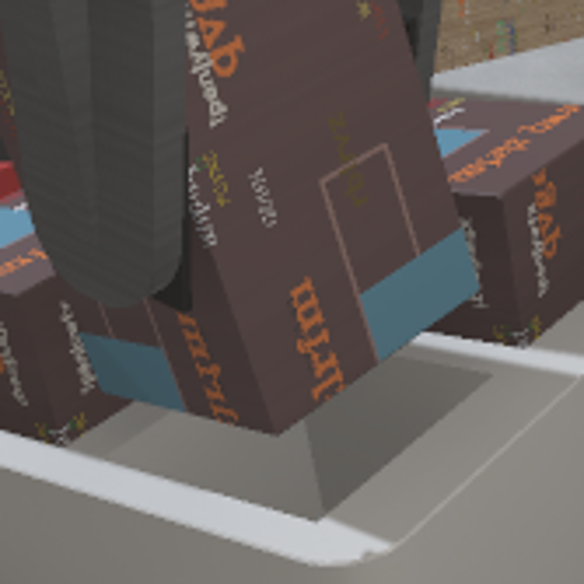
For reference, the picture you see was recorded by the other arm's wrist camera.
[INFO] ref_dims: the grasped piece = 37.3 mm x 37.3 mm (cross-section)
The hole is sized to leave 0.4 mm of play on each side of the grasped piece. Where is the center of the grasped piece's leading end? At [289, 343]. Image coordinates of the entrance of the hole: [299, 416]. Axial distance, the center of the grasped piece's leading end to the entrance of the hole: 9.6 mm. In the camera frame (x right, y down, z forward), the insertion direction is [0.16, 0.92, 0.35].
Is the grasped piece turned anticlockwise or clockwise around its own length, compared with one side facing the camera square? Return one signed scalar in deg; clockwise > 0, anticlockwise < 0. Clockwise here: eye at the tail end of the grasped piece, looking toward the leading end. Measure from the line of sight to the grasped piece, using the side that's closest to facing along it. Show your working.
Across its leading end, its midline runs from [183, 414] to [383, 280]
Square to the camera, that would run from [155, 390] to [421, 297]
So it's rolled about 34° anticlockwise
=> -34
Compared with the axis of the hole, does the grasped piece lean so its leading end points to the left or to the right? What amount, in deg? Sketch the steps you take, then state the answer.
Leading end at [289, 343]
30 mm back along its center line: [218, 135]
If it were straight, that would be at [244, 131]
The difference has a component of 26.4 px to the left
At about 7.96 px/mm, that's 26.4 / 7.96 = 3.3 mm
Its tail end leans asin(3.3 / 30) = 6° that way, so its leading end points to the right
=> Right, 6°
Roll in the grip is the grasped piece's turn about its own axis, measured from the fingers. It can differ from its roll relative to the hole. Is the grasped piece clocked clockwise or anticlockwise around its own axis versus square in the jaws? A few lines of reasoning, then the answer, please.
Across its leading end, its midline runs from [183, 414] to [383, 280]
Square in the fingers, that would run from [195, 416] to [372, 279]
So it's rolled about 7° clockwise
=> Clockwise
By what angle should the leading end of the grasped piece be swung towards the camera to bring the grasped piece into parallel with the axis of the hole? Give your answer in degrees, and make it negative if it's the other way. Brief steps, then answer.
Leading end at [289, 343]
30 mm back along its center line: [218, 135]
If it were straight, that would be at [244, 131]
The difference has a component of 2.2 px further from the camera
At about 2.16 px/mm, that's 2.2 / 2.16 = 1.0 mm
Its tail end leans asin(1.0 / 30) = 2° that way, so its leading end points nearer to the camera
=> -2
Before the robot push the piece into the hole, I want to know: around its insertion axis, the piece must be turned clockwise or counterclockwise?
Counterclockwise
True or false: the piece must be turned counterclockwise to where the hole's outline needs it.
True
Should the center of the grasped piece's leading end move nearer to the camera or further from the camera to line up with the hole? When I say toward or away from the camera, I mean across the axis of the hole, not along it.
Nearer
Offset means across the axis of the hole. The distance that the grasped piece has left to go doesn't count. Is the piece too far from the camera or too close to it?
Too far from the camera, by 2.5 mm.
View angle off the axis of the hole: 63°
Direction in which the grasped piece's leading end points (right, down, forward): [0.27, 0.91, 0.32]
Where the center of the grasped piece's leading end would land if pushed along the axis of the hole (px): [303, 406]
